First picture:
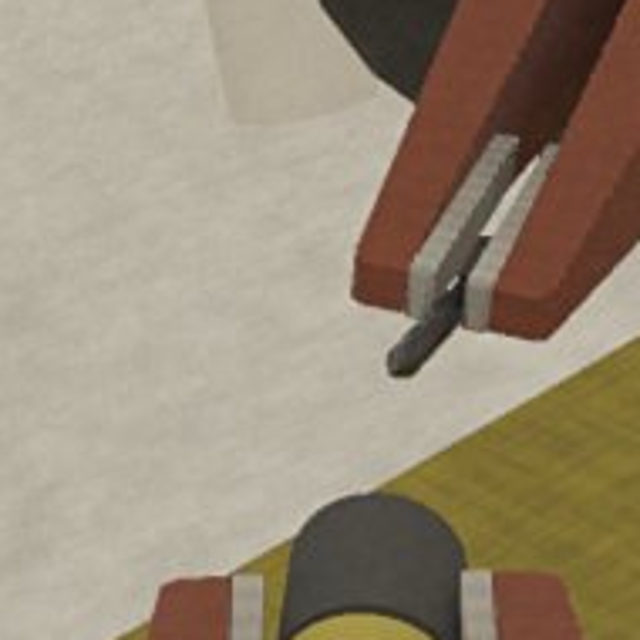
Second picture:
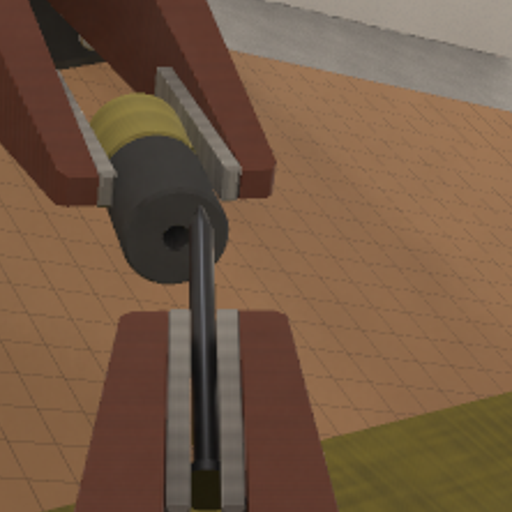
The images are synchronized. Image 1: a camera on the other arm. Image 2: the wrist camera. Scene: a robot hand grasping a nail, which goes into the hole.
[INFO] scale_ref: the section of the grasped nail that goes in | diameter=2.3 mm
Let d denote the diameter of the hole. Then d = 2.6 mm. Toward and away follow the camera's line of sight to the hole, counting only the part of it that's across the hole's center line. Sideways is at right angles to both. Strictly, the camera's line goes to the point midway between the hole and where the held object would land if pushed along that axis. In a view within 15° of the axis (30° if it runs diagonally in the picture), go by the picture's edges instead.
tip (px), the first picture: x=390, y=374
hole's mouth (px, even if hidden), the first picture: x=378, y=565
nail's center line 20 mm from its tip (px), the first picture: x=454, y=307
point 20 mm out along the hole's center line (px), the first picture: x=395, y=402
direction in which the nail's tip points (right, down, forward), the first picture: [-0.27, 0.17, -0.95]
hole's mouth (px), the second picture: x=176, y=238
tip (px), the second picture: x=200, y=205
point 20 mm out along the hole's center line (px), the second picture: x=221, y=344
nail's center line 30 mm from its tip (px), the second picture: x=206, y=456
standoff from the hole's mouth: 9.0 mm
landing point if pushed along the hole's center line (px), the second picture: x=180, y=163
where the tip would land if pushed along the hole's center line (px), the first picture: x=382, y=448
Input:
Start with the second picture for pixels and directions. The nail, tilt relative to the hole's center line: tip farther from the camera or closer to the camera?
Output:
closer
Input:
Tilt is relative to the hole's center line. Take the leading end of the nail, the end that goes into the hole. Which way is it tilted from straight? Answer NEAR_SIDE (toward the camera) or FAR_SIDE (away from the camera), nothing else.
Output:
NEAR_SIDE
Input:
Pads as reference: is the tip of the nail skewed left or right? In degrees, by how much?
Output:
left, 1°
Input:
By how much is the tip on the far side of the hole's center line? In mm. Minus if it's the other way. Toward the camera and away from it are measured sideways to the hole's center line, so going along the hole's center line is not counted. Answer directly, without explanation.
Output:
-7.6
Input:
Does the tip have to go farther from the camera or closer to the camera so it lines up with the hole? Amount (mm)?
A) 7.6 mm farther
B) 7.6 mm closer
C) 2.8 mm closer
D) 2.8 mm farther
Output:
A
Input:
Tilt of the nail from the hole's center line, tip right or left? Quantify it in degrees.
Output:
right, 15°
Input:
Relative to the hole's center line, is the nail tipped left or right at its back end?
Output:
left
